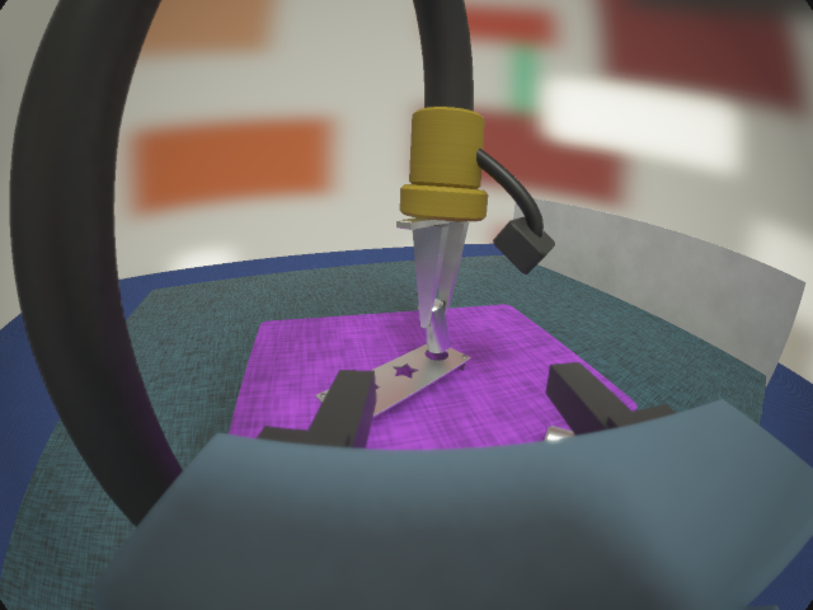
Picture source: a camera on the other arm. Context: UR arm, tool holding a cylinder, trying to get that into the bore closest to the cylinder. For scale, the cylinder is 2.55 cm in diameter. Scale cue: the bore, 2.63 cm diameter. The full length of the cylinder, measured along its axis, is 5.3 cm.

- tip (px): (439, 347)
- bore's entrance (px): (436, 354)
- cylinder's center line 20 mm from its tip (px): (436, 332)
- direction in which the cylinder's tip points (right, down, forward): [0.23, 0.88, 0.42]
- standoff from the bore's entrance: 9 mm
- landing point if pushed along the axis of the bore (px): (439, 354)
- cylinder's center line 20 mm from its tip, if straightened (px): (441, 331)
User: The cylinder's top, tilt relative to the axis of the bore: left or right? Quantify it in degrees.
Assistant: 15.0° left
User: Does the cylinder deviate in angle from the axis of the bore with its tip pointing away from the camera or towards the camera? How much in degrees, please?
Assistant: 4.9° away
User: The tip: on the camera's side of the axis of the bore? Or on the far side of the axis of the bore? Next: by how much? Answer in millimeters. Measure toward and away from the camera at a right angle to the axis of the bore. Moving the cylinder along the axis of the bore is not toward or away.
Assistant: Unclear from this view: probably between 8 mm to the camera's side and 4 mm to the far side. I'd look again from closer, or from another side.
